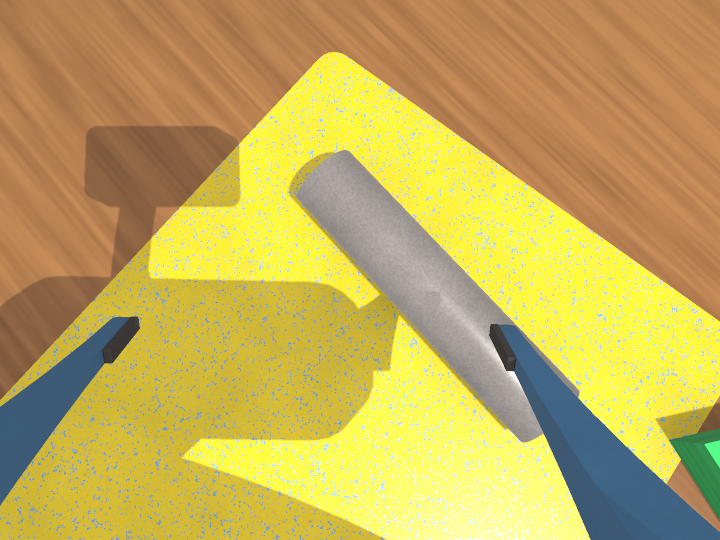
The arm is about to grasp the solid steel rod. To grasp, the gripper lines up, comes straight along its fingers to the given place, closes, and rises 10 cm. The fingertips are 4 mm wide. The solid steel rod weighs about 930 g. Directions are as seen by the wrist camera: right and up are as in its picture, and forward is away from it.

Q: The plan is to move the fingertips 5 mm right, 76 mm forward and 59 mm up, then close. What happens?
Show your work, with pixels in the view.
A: Open fingertips: (219, 174) and (461, 180)
Their height above the table: 22 mm
Way in: clear.
The fingers overlap it by 14 mm from their tips.
They meet a corner or a slope.
That's too steep for friction to hold.
Answer: It slips out of the fingers as they lift.
